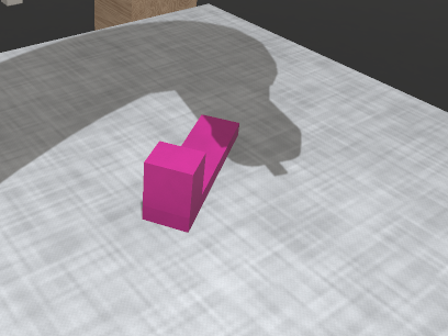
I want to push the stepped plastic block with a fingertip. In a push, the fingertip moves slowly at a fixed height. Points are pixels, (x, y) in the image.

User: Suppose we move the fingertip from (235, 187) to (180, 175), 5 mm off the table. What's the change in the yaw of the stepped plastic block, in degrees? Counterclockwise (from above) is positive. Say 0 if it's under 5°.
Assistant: 32
